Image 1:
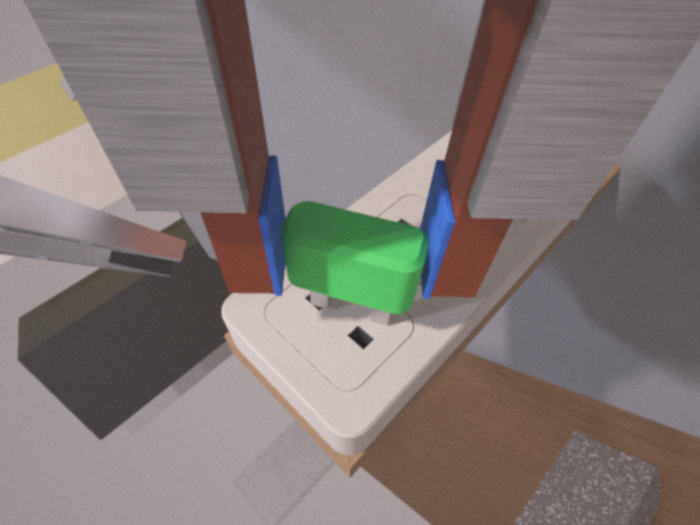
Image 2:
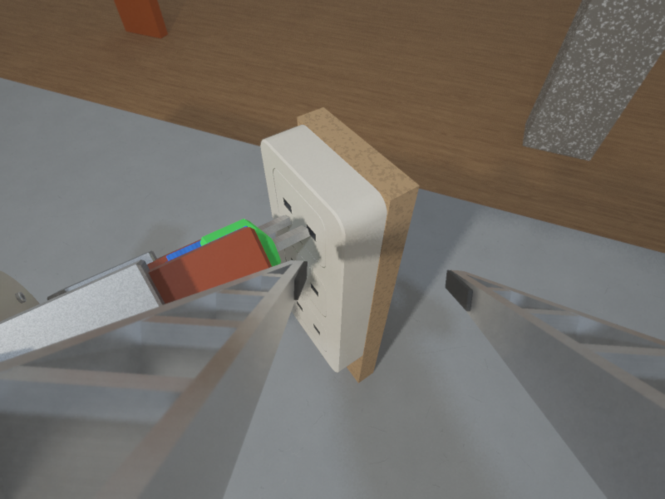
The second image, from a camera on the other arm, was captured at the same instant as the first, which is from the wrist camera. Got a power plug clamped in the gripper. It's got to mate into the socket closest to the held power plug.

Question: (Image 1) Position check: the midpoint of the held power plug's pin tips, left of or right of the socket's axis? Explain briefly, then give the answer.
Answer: Tip at (350, 310), socket at (338, 317)
Gap along the axis ≈ 0.6 mm
Pushed straight in, it lands at (350, 311)
Its miss has a component of 12.1 px right
Scale that way ≈ 2.79 px/mm
Offset = 12.1 / 2.79 = 4.3 mm
So: Right
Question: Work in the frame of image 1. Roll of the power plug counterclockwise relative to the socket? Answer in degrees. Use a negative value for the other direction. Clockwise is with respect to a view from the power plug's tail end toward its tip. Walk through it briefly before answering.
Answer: Across its tip, its midline runs from (313, 300) to (388, 321)
Matched to the socket, that would run from (323, 287) to (379, 336)
So it's rolled about 27° counterclockwise
So: +27
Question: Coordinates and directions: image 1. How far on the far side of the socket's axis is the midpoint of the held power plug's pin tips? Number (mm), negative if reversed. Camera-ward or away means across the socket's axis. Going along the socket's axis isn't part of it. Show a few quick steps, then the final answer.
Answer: Image 1: tip at (350, 310), socket at (338, 317)
Image 2: tip at (297, 224), socket at (299, 218)
Let g be the gap along the axis, d the offset away from image 1's camera, and s the offset to the right in image 1
s ≈ 4.3 mm
In image 1 it looks 2.3 mm out along the axis: 0.49 g + 0.87 d - 0.02 s = 2.3
In image 2 it looks 2.0 mm out along the axis: 0.95 g + 0.02 d + 0.32 s = 2.0
Solving: g = 0.6 mm, d = 2.4 mm
So: +2.4
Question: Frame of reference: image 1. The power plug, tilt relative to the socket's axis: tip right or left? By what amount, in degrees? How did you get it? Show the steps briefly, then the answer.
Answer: Tip at (350, 310)
30 mm back along its center line: (353, 261)
If it were straight, that would be at (350, 260)
The difference has a component of 2.9 px right
At about 3.3 px/mm, that's 2.9 / 3.3 = 0.9 mm
Its tail end leans asin(0.9 / 30) = 2° that way, so its tip points left
So: 2° left
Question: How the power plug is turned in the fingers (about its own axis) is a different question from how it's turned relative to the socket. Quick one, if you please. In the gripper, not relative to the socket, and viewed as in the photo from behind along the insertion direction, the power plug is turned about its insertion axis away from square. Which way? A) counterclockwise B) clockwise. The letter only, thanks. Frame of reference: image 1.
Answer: B
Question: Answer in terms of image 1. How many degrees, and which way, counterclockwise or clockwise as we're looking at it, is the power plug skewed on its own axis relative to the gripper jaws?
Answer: 17 degrees clockwise
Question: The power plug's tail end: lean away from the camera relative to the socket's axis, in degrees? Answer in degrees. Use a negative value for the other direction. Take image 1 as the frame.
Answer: -1
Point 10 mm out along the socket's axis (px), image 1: (337, 303)
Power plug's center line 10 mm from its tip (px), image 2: (279, 232)
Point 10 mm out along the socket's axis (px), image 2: (281, 227)
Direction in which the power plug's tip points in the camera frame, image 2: [0.84, -0.43, 0.33]
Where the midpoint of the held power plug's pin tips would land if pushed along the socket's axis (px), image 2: (298, 223)
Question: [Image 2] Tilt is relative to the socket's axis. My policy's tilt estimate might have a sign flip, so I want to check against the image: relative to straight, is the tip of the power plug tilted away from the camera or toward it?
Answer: The tip is tilted toward the camera.
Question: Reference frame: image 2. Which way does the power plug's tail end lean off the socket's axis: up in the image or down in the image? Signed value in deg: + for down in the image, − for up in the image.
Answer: -1
